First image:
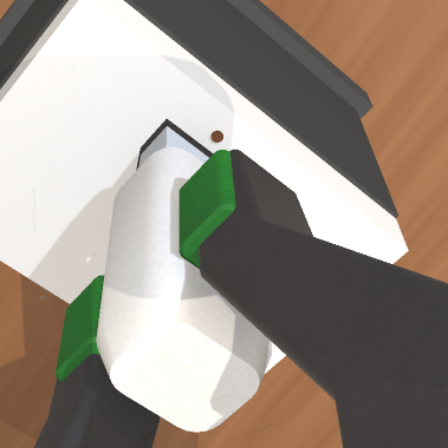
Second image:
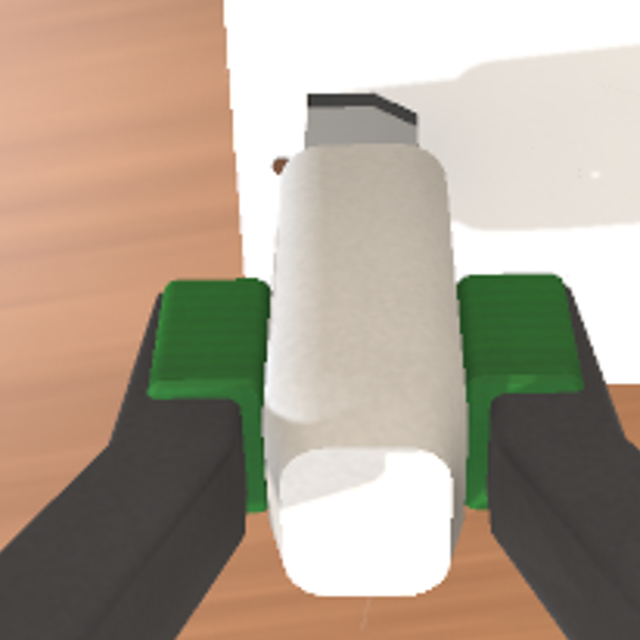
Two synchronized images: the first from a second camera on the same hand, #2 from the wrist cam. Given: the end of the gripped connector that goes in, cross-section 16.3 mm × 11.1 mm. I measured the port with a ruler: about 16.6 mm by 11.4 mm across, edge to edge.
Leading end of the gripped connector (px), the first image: [184, 178]
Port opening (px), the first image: [183, 171]
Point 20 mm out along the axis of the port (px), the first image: [184, 235]
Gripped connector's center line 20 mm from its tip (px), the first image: [184, 243]
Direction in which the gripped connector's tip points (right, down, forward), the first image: [0.00, -0.56, 0.83]
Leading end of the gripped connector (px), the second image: [363, 175]
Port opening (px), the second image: [363, 163]
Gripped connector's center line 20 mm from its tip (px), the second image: [364, 291]
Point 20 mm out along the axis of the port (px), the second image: [365, 276]
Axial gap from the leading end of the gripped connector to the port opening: 0.0022 m
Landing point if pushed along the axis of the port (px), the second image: [362, 163]
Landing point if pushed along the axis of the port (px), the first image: [184, 171]
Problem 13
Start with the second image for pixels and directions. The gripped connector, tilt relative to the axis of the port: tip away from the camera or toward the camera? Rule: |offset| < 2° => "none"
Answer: none
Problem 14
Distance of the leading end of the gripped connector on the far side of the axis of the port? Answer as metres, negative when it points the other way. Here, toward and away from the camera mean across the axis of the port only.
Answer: 0.0000
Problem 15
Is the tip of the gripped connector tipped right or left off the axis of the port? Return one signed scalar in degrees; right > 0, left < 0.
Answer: 0
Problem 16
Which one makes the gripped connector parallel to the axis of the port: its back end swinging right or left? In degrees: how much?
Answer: 0°
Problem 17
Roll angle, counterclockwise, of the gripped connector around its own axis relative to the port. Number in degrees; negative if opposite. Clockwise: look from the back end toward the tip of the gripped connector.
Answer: 0
